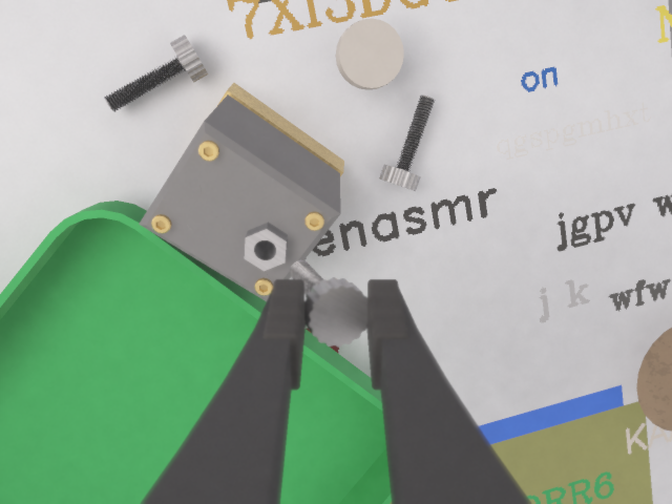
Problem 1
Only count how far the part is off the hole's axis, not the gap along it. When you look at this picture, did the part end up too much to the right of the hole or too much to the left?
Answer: right

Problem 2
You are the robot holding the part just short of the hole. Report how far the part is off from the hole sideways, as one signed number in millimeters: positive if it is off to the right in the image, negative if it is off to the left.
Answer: +10.6 mm

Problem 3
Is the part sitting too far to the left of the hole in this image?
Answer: No

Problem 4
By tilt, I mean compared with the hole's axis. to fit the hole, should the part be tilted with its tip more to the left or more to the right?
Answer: right

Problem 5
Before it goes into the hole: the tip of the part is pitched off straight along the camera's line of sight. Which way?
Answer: Away from the lens

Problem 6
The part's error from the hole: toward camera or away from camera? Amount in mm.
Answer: Toward camera, 2.6 mm.

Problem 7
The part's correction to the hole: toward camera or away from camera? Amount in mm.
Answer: Away from camera, 2.6 mm.
